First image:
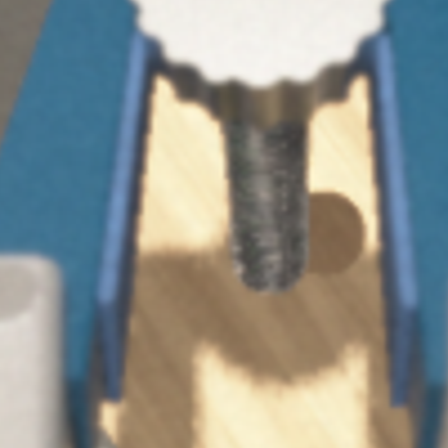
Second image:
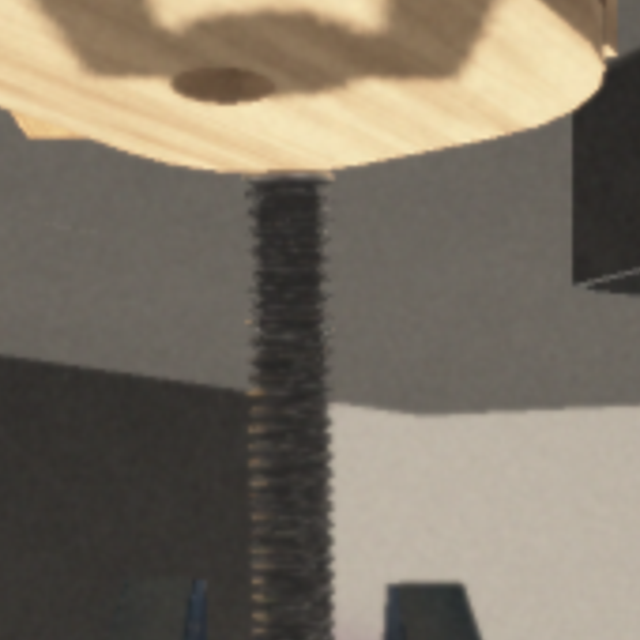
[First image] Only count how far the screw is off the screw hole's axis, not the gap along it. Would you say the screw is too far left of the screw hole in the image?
Yes
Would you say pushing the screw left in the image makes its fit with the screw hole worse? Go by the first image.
Yes
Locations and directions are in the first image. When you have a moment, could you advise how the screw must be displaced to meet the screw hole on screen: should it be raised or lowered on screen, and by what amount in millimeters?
Raised, 5 mm
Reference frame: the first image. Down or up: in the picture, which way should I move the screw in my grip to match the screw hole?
up
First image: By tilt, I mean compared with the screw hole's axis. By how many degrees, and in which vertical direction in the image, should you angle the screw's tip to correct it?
12° up
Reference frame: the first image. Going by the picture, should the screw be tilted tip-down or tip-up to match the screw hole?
tip-up
